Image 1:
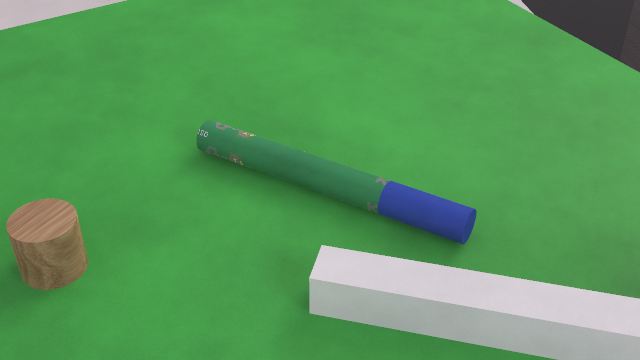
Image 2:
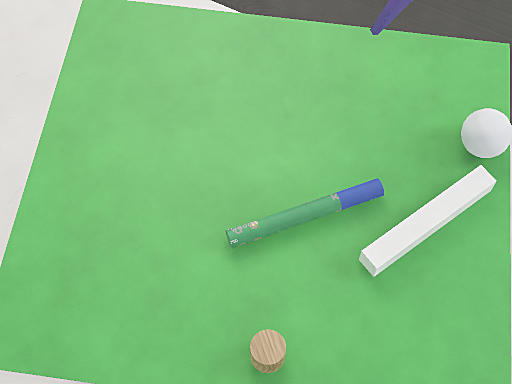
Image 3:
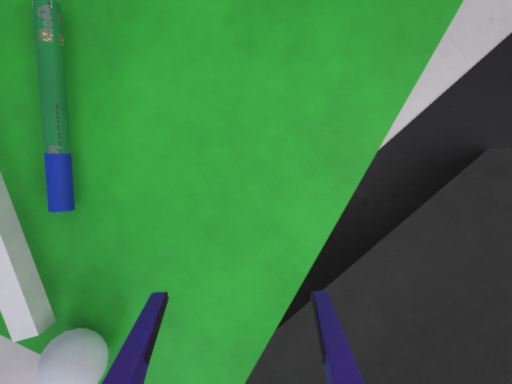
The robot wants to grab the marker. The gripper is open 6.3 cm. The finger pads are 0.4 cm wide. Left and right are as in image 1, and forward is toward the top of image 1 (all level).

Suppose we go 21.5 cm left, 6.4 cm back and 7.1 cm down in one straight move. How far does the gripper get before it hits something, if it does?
All the way
